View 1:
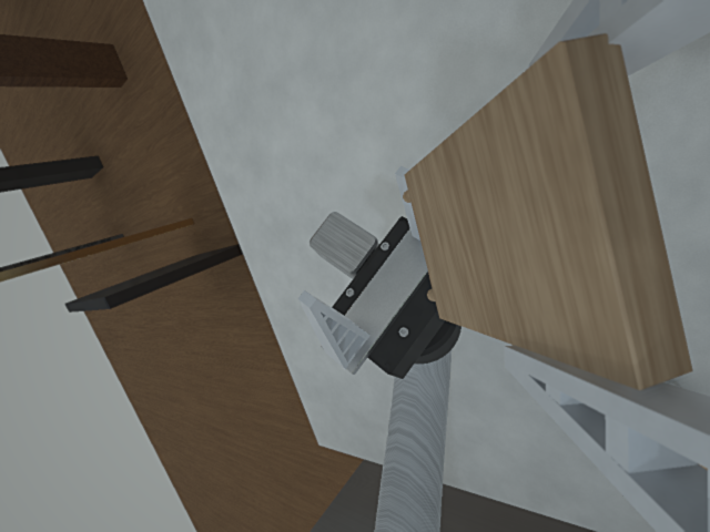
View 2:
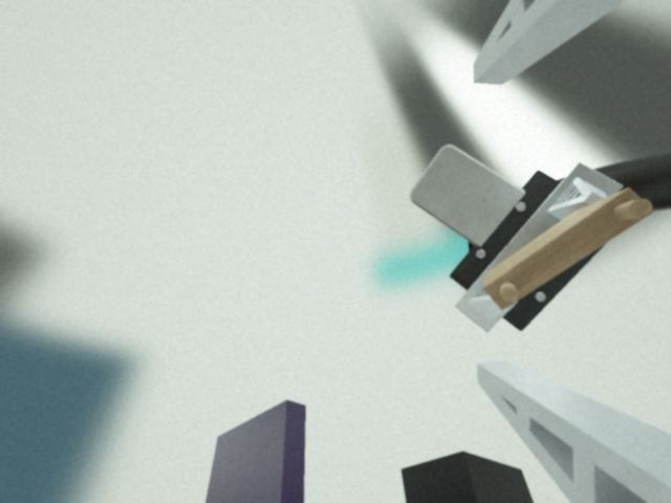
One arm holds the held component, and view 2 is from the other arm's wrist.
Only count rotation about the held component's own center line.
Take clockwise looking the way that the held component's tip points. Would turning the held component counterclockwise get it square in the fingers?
no

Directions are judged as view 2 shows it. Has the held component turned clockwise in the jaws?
yes
